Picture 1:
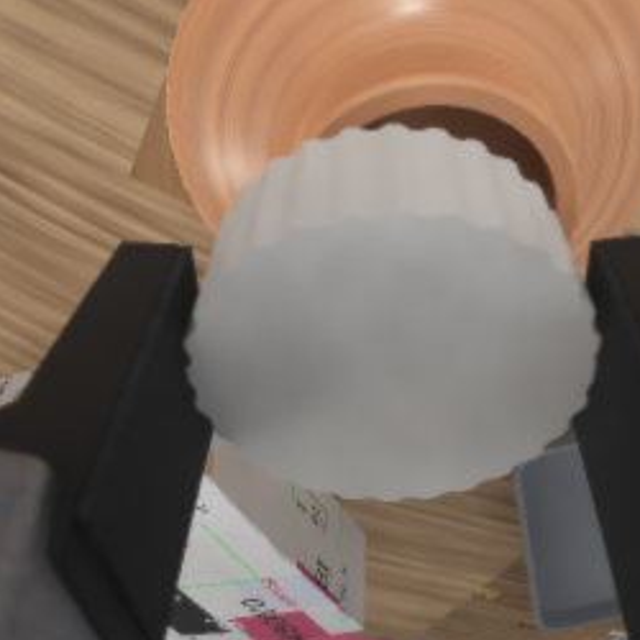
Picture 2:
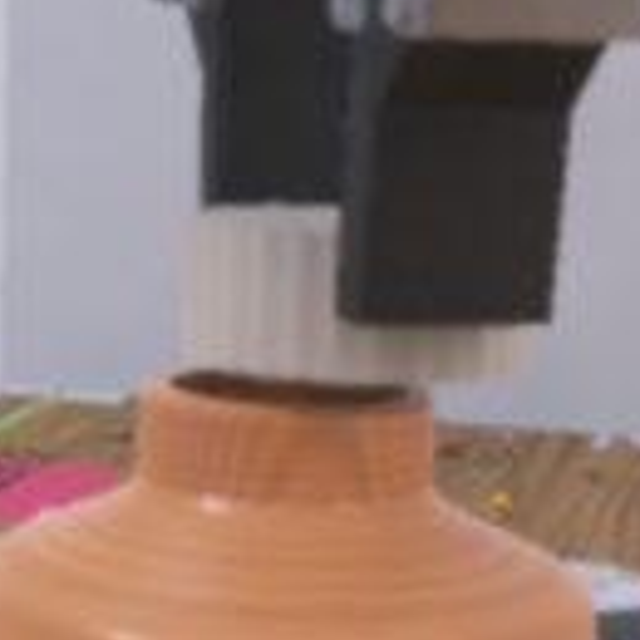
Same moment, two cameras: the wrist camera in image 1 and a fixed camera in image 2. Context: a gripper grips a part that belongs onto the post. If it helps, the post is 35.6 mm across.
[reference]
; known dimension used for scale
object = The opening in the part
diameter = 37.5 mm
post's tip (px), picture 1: (434, 218)
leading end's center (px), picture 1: (389, 282)
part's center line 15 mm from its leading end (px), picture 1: (393, 372)
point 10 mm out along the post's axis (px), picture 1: (439, 269)
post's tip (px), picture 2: (288, 386)
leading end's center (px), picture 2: (354, 359)
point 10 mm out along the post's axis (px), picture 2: (291, 304)
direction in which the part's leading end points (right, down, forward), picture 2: [-0.04, 0.98, 0.18]
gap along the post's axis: 0.40 cm
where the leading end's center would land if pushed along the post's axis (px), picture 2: (352, 392)
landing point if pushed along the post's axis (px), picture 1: (389, 262)
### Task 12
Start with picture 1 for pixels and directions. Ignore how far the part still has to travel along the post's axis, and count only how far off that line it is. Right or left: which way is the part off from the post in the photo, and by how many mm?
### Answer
Left, 5.6 mm
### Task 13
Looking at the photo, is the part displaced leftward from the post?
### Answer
Yes
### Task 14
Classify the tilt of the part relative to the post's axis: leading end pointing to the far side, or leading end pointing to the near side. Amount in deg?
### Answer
0 degrees
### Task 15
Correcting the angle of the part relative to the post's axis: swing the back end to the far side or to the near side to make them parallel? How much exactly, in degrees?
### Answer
0 degrees
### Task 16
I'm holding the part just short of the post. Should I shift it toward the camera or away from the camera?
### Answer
I should shift it toward the camera.
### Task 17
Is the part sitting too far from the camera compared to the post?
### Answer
Yes
